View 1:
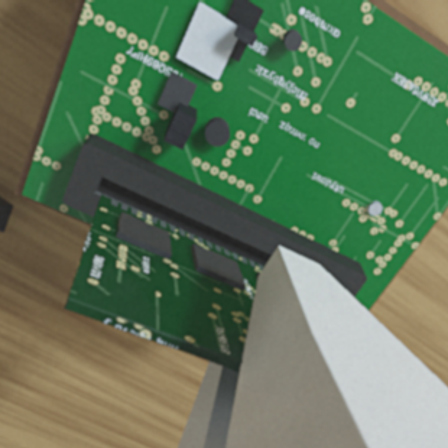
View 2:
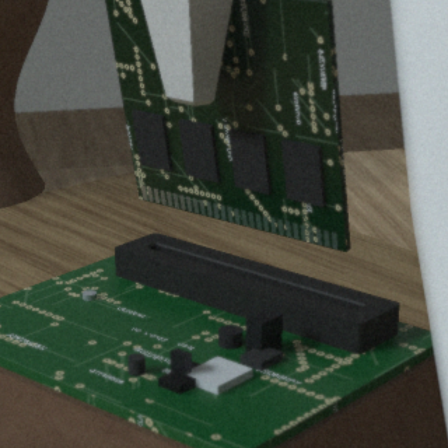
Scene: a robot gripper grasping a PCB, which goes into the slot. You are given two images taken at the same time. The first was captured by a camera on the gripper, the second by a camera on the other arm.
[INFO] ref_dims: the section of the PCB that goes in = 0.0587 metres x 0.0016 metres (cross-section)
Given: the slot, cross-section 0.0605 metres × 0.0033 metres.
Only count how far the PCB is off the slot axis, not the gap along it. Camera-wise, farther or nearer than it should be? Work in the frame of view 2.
Nearer

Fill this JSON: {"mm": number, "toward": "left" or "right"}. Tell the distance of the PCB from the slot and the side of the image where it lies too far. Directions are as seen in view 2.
{"mm": 2, "toward": "left"}

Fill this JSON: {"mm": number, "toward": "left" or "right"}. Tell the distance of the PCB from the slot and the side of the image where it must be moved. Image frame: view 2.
{"mm": 2, "toward": "right"}

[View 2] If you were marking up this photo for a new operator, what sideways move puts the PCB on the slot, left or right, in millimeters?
Right, 2 mm

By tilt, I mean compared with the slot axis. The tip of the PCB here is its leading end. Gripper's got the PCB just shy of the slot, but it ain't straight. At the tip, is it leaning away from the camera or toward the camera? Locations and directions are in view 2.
Away

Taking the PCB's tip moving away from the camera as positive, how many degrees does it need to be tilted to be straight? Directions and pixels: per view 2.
-8°

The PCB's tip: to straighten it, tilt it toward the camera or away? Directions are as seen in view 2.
Toward, by 8°.

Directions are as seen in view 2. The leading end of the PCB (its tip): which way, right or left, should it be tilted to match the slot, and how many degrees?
Left, 7°

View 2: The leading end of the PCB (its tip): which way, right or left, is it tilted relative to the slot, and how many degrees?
Right, 7°
